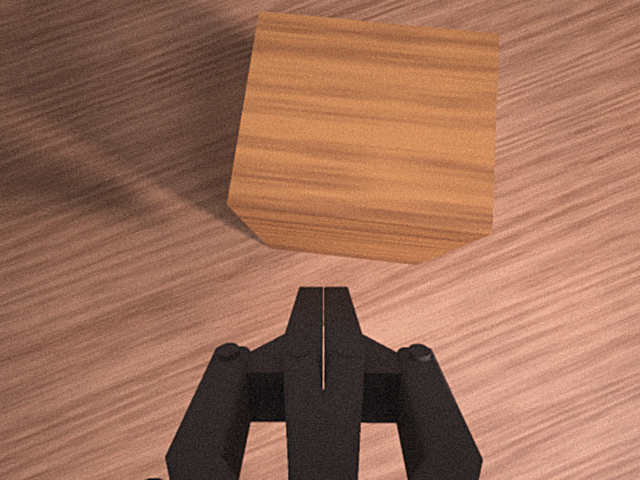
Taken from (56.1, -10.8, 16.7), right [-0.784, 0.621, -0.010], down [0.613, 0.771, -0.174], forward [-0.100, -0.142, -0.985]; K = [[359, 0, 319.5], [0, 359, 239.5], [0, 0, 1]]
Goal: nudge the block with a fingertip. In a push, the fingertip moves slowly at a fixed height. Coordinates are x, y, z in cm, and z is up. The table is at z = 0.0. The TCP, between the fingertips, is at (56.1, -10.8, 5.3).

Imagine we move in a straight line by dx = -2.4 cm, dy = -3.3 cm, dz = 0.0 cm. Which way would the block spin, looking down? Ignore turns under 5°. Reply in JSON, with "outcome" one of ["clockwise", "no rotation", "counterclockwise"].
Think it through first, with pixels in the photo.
The push goes from (323, 305) to (319, 179).
In the photo, it goes mostly up.
The center of mass is at (356, 167). Projected to the push's height, it's at (360, 151).
The push's line passes left of the center of mass.
Pushing up, left of the center of mass, turns it clockwise.
Answer: {"outcome": "clockwise"}

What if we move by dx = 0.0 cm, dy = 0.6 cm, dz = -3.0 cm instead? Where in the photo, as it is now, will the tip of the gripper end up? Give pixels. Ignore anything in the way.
(333, 318)

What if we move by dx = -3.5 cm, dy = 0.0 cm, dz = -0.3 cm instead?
(405, 239)
